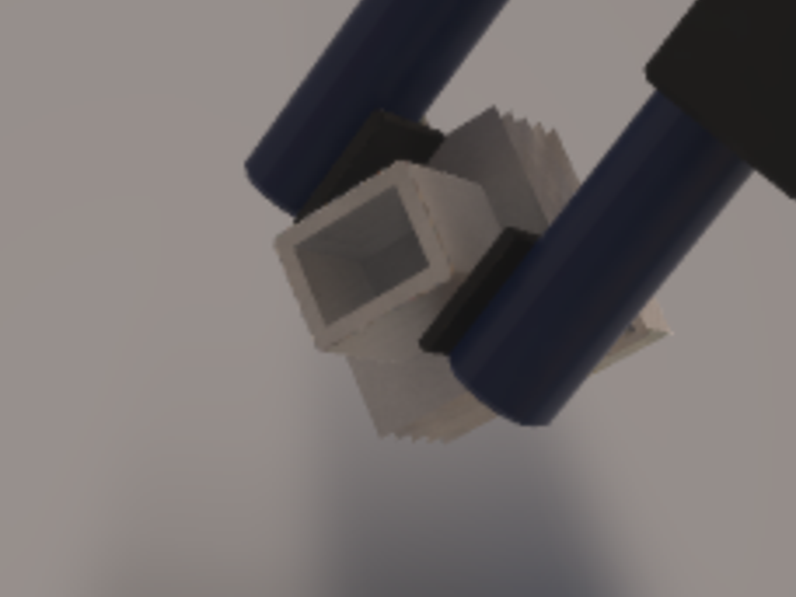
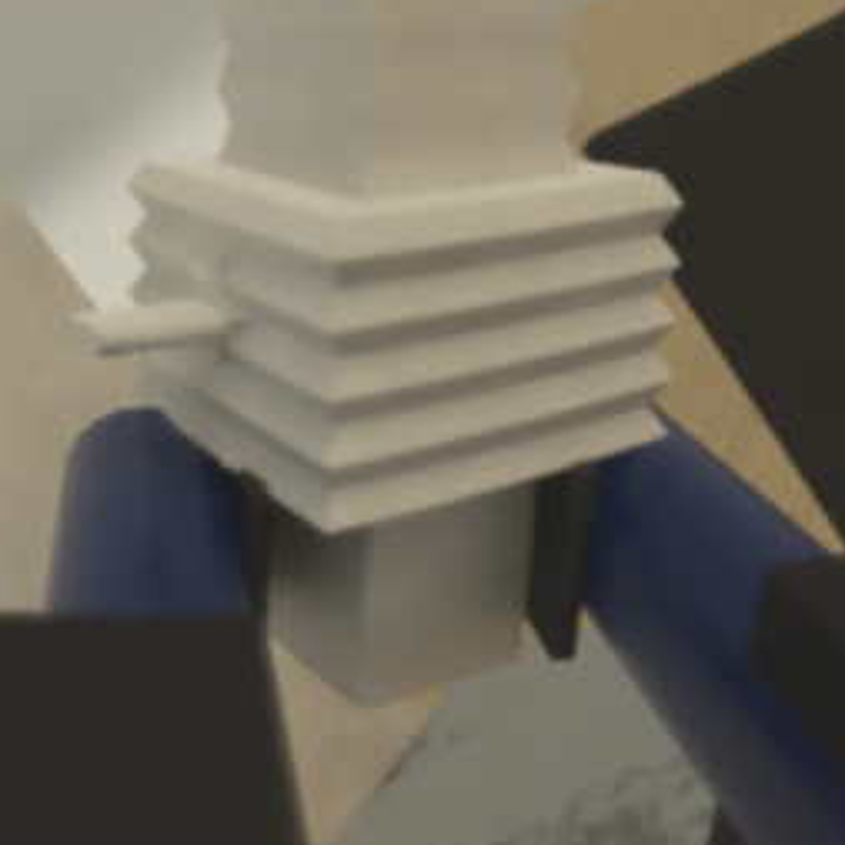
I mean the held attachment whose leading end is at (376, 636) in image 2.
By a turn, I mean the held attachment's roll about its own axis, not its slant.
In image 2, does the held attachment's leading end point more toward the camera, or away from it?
away

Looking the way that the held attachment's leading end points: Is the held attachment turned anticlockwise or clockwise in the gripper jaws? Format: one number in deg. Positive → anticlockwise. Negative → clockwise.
23
